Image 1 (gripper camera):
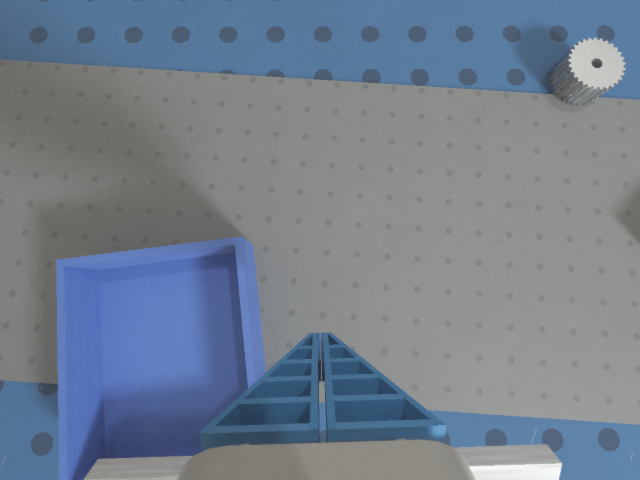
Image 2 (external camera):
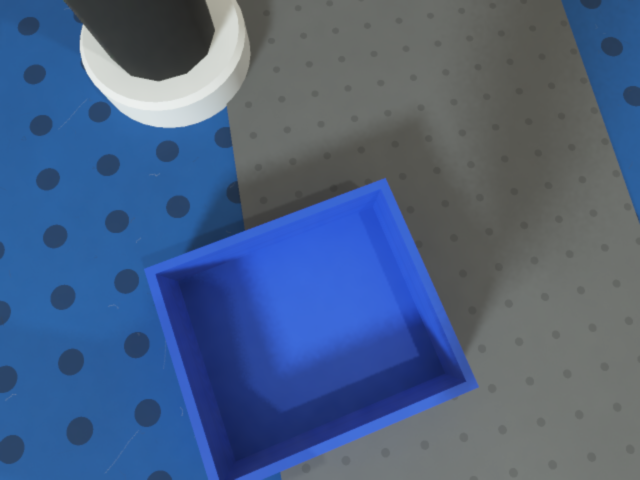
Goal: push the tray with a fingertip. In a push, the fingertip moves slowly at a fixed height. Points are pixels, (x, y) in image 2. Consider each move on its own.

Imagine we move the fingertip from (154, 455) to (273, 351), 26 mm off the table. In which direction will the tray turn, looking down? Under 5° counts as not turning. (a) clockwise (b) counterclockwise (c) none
c

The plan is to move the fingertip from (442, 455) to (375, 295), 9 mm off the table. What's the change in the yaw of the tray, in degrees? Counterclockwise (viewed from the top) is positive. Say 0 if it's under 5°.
28

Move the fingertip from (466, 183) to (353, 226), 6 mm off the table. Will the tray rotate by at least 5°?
Yes
